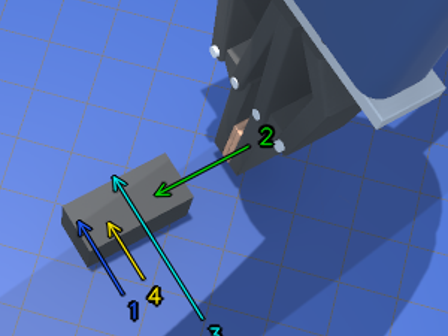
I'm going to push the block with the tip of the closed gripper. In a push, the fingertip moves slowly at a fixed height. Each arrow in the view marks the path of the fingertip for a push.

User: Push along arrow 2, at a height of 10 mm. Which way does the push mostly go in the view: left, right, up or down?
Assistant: left

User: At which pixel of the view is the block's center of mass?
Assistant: [126, 210]

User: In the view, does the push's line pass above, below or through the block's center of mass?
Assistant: Through it

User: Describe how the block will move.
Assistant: It slides along with almost no turn.
